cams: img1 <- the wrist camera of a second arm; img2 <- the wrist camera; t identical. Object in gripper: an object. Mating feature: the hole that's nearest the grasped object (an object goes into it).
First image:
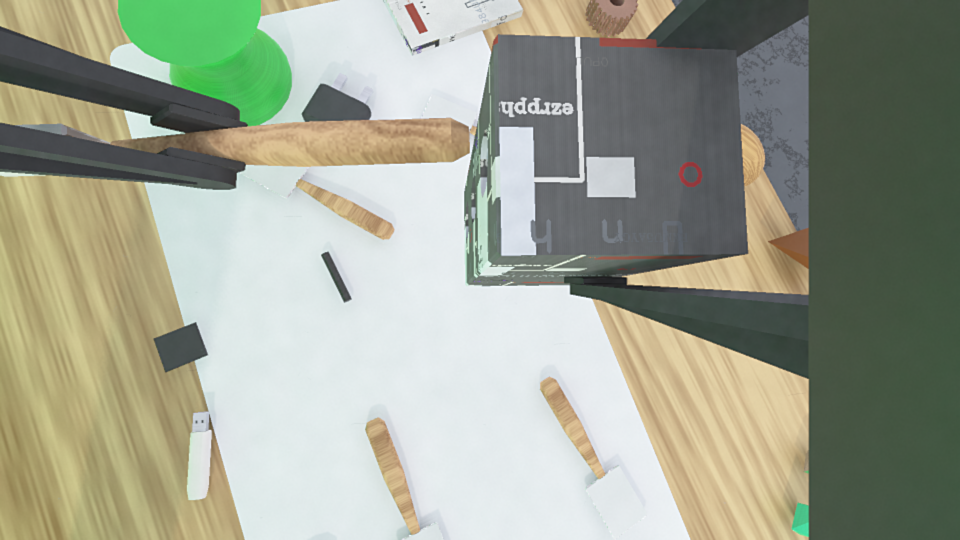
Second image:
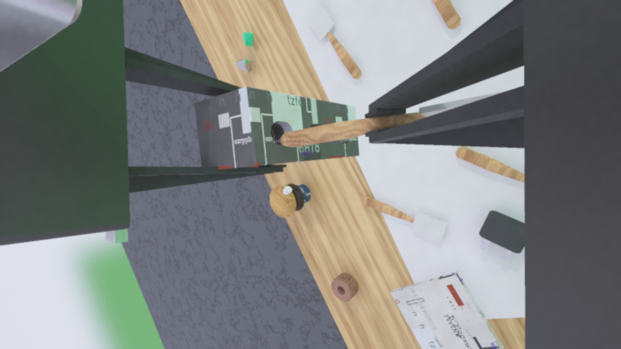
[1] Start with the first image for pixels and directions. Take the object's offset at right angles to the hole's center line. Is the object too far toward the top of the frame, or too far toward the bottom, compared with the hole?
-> Too far toward the top
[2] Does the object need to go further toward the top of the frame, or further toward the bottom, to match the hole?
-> Further toward the bottom
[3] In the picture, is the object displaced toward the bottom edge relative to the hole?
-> No
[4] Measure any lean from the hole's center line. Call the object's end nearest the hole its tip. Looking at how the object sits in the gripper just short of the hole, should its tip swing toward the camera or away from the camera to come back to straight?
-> Its tip should swing 3° away from the camera.
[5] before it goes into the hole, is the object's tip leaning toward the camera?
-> yes
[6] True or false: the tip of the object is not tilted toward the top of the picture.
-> False
